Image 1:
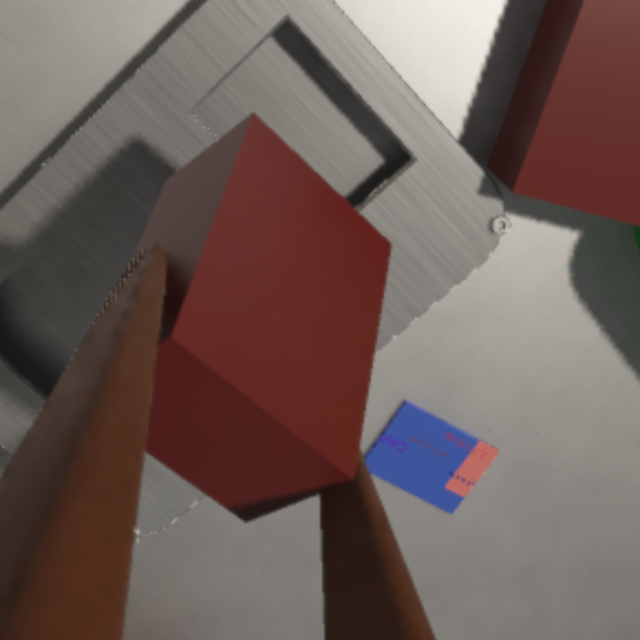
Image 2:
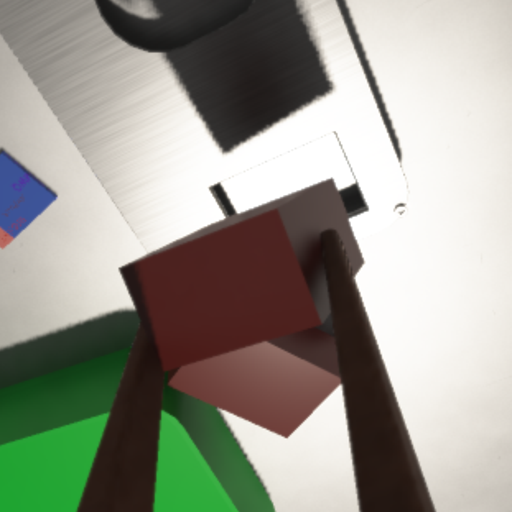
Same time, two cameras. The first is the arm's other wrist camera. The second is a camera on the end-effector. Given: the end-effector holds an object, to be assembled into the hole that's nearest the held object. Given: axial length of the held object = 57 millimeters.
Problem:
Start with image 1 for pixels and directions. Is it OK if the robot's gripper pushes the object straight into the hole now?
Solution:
No. Swing the object's back end 12° right and 23° toward the top of the picture, pivoting on its leading end. Move the object 6.8 mm right and 6.3 mm toward the top of the picture. Then slide it straight in.
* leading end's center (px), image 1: (279,211)
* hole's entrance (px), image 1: (302,137)
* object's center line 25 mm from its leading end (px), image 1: (253,299)
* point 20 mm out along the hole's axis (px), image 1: (307,155)
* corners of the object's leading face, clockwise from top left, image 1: (166,179), (253,111), (392,243), (301,296)
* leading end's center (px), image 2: (285,242)
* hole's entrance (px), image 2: (289,198)
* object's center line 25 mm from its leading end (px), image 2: (259,262)
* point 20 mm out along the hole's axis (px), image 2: (293,228)
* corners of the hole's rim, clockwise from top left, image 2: (211,188), (333,133), (367,209), (250,257)
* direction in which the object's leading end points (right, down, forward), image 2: [0.31, -0.26, 0.91]
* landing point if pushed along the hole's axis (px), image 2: (279,176)
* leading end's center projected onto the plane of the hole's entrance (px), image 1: (274,163)
